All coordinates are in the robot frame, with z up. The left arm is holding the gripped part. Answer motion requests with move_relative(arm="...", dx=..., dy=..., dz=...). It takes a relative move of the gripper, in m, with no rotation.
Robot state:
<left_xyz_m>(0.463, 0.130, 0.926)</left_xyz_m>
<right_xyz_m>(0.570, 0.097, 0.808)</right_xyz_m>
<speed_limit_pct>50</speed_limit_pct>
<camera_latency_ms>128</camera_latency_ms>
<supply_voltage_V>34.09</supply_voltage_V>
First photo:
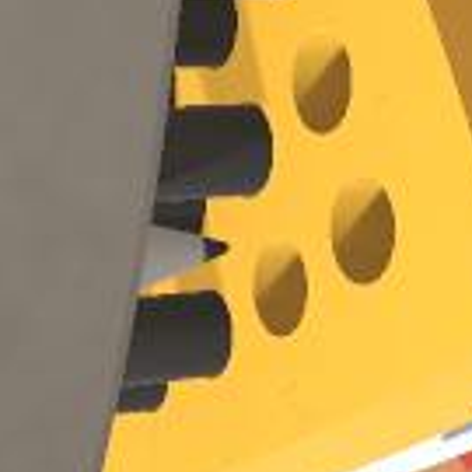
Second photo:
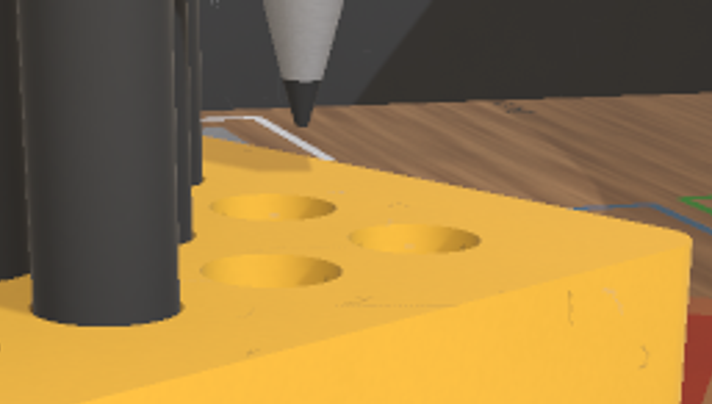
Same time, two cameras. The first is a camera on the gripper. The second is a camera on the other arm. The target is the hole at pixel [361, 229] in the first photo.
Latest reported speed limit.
50%
